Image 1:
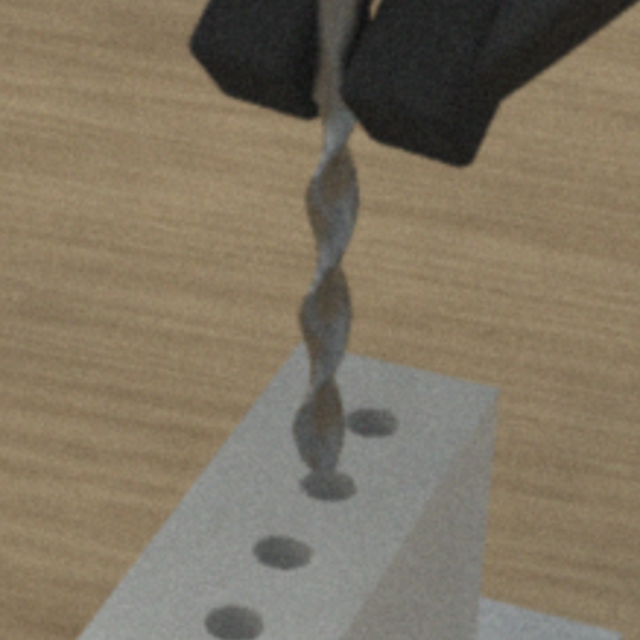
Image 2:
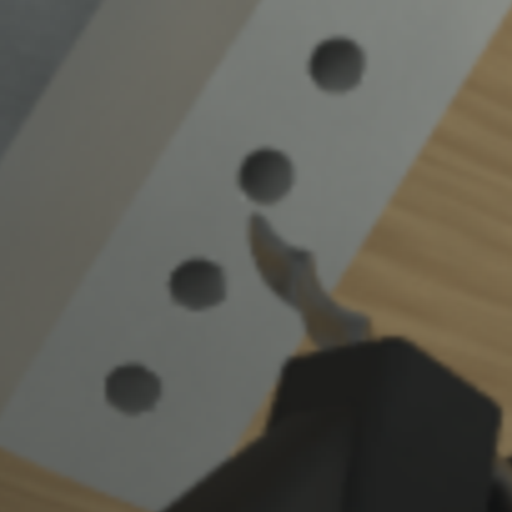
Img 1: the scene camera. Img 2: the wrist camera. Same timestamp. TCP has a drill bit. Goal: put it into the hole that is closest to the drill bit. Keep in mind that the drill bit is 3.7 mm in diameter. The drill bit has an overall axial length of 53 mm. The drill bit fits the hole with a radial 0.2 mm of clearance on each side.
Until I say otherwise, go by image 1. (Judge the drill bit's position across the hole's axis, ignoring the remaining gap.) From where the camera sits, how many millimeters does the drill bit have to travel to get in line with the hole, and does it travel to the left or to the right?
2.0 mm, to the left
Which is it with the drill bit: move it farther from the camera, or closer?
Move it closer to the camera, 2.0 mm.
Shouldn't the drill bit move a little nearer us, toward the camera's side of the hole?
Yes
